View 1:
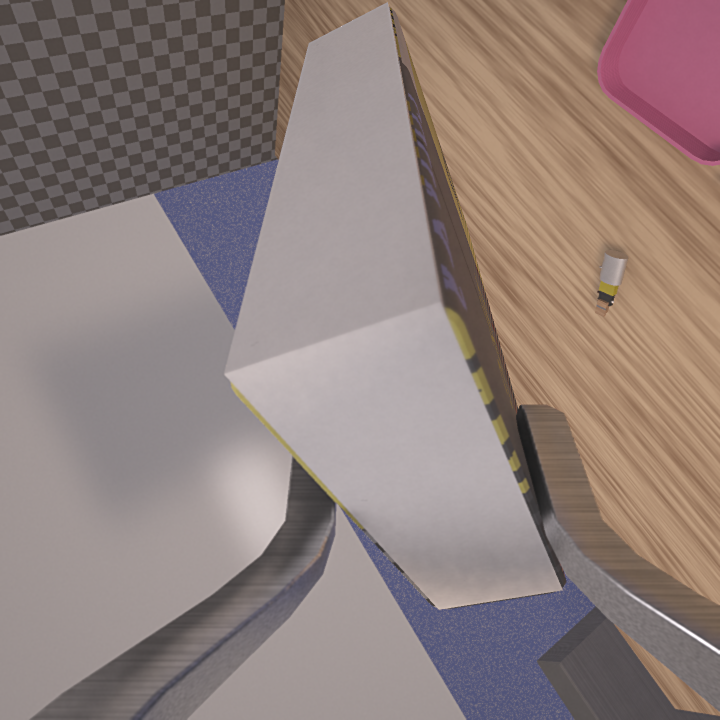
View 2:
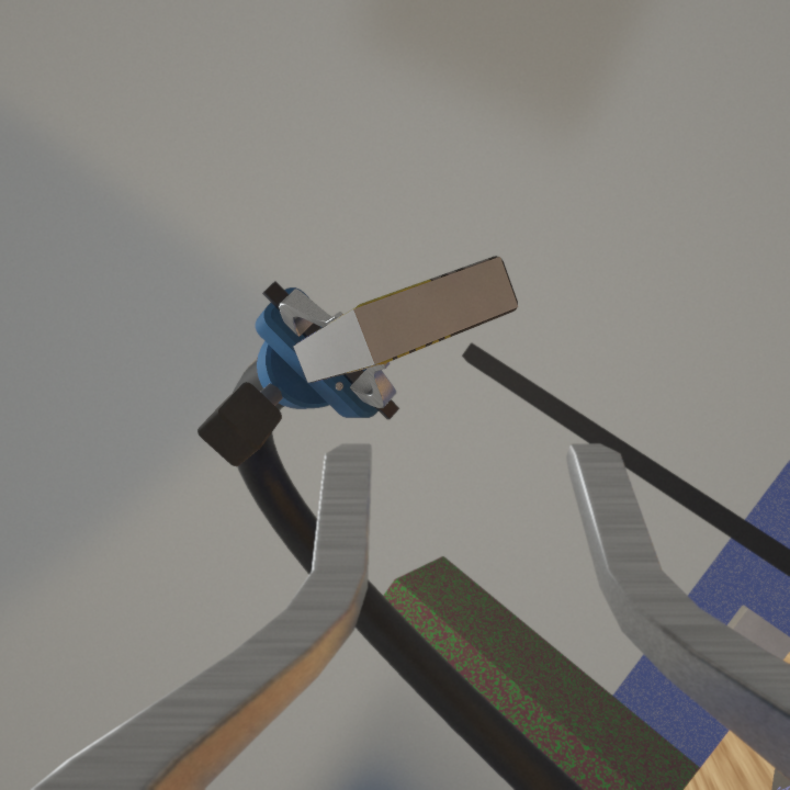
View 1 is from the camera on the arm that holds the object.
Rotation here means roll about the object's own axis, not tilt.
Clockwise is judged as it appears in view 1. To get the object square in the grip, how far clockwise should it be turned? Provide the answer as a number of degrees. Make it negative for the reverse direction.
24

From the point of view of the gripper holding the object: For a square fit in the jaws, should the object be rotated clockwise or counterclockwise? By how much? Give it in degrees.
Clockwise, 24°

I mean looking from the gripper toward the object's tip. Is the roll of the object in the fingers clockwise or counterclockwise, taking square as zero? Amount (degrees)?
Counterclockwise, 24°
